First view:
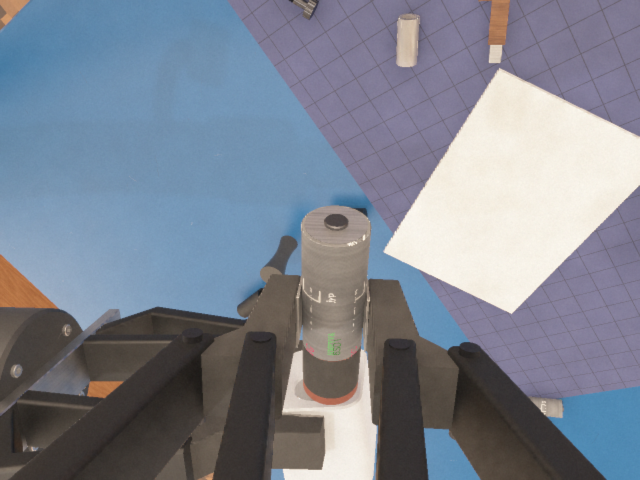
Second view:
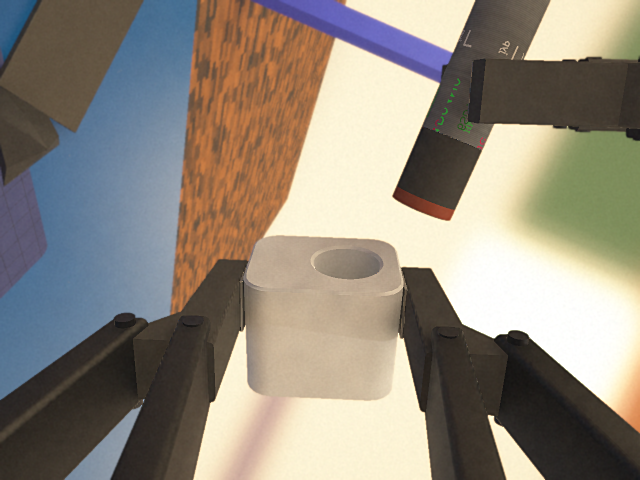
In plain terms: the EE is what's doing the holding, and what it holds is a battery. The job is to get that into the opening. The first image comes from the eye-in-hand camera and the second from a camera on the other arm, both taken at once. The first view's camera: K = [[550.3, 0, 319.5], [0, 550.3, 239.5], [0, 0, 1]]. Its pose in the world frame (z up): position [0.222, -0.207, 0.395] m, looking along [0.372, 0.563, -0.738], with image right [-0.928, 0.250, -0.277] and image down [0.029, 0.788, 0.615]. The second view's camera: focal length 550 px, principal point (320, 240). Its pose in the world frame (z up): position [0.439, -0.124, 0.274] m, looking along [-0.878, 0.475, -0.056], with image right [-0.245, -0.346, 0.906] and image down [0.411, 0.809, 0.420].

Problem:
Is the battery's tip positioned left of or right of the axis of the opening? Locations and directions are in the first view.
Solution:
Right

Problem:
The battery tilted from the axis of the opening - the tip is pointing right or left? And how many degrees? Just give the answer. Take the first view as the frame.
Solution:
7° left

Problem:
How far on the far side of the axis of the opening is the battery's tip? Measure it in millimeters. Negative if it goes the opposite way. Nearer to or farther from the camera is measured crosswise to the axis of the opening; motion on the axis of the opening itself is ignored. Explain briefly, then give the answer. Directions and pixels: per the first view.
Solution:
The first view: tip at (330, 382), opening at (319, 384)
The second view: tip at (420, 209), opening at (346, 261)
Let g be the gap along the axis, d the offset away from the first view's camera, and s the offset to the right in the first view
s ≈ 3.9 mm
In the first view it looks 0.0 mm out along the axis: 0.85 g + 0.52 d - 0.01 s = 0.0
In the second view it looks 20.5 mm across the axis (right is positive): -0.97 d - 0.25 s = 20.5
Solving: g = 13.6 mm, d = -22.1 mm
So: -22.1

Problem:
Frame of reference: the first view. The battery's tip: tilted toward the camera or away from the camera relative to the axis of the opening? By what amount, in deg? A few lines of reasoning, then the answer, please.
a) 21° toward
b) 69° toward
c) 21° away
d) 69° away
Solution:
If it were straight, the battery would be seen about 59° from end-on
It's seen about 38° from end-on
Its back end leans 59 - 38 = 21° toward the camera, so its tip points away from the camera
So: c
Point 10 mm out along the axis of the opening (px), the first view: (315, 361)
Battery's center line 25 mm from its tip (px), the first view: (332, 330)
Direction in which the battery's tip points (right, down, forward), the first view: [-0.01, 0.79, 0.61]
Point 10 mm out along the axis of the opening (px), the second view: (348, 229)
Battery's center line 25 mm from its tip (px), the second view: (456, 127)
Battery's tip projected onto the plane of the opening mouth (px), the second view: (415, 250)
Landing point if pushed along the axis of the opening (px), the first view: (335, 417)

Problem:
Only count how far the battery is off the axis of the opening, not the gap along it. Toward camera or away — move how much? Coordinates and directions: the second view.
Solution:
10.8 mm toward the camera.

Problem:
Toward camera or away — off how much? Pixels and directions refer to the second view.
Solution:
10.8 mm away from the camera.
